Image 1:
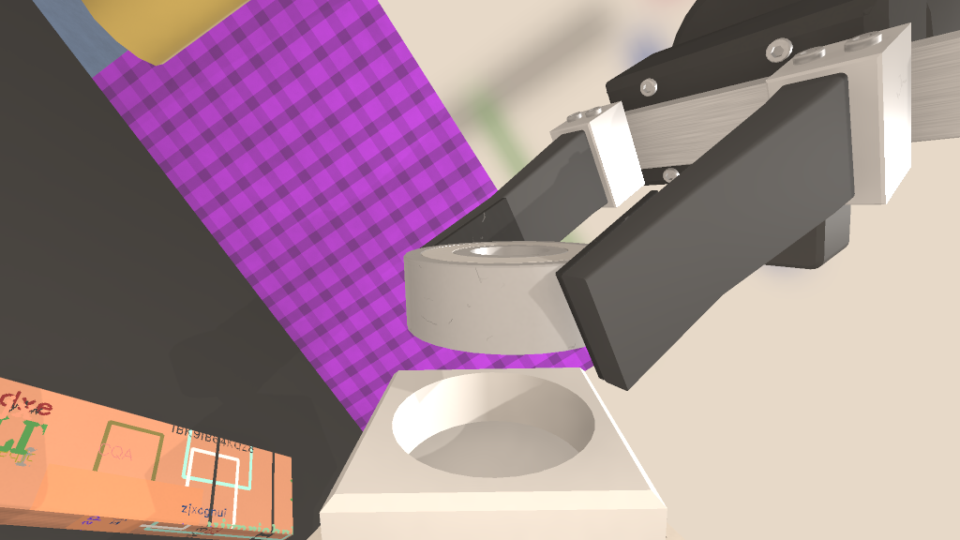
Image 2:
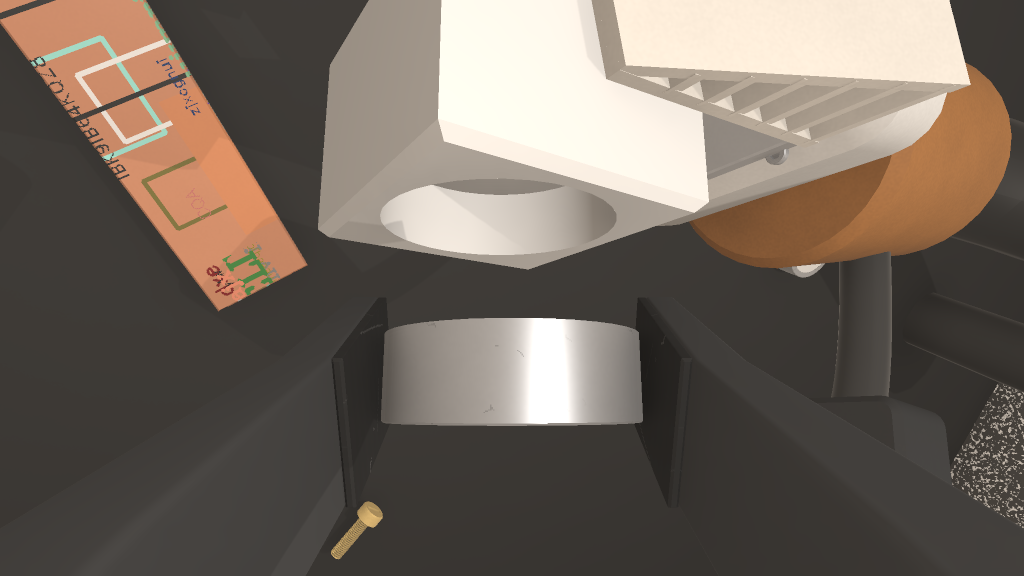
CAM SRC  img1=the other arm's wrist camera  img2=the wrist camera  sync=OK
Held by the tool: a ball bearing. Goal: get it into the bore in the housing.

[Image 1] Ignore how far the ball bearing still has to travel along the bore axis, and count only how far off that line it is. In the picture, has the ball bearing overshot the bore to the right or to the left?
It has overshot to the right.
